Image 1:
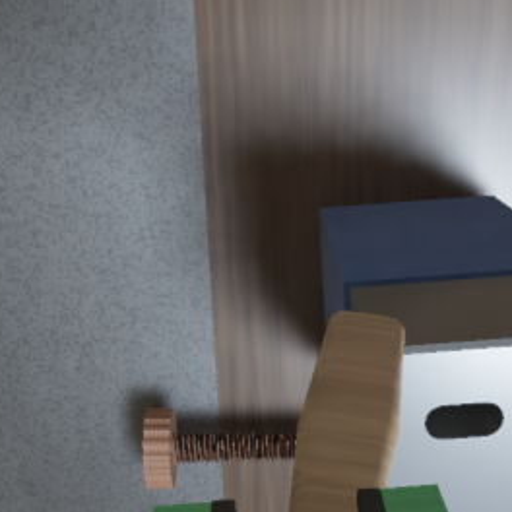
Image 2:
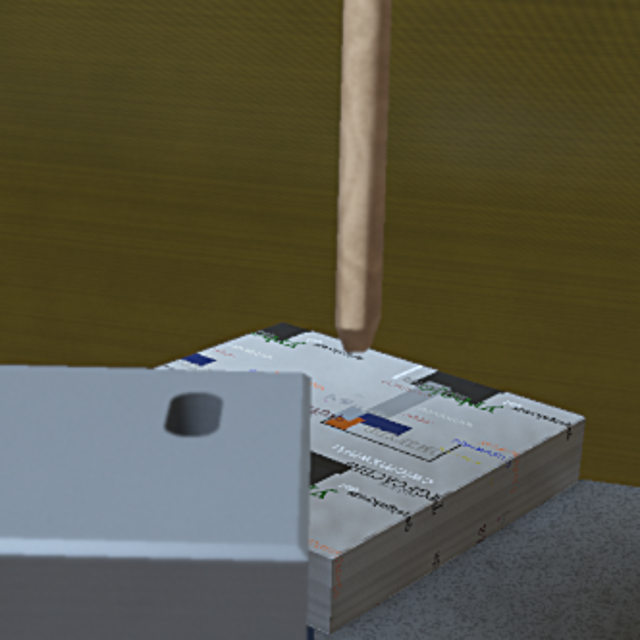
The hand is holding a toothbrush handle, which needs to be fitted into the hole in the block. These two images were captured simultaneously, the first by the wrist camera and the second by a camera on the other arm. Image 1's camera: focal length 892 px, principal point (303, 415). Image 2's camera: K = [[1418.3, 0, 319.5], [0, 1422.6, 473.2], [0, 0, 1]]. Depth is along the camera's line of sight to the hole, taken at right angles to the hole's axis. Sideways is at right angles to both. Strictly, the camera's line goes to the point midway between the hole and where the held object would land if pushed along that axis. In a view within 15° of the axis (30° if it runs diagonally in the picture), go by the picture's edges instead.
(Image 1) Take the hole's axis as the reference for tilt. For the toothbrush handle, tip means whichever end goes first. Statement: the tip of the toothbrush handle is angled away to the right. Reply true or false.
true
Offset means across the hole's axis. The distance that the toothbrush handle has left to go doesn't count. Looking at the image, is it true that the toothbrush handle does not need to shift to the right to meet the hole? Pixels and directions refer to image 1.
No
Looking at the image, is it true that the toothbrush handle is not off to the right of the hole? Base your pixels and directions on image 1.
Yes
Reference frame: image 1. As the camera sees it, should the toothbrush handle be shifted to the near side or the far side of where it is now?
the far side
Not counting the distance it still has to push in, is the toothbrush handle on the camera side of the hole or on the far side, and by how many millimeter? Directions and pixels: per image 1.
On the camera side, 28.3 mm.
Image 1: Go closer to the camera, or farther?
Farther.
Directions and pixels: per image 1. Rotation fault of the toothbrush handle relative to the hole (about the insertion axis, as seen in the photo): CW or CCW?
CW
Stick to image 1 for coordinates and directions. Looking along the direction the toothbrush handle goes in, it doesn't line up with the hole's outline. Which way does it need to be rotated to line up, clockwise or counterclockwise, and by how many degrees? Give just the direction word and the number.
counterclockwise 10
